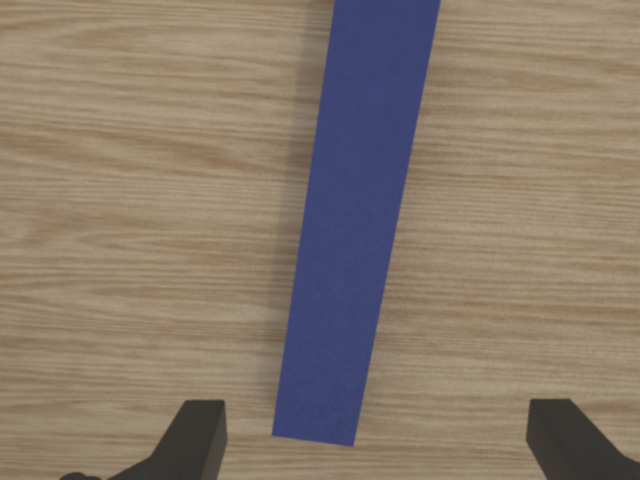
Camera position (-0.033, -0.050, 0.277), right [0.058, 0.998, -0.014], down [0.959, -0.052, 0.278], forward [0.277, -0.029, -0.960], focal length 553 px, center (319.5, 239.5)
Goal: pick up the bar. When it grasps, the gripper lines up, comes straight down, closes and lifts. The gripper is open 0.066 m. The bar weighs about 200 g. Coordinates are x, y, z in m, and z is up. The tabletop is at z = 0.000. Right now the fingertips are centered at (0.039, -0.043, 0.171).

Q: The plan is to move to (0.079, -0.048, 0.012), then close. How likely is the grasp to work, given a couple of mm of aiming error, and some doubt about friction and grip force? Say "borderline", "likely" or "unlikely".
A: likely
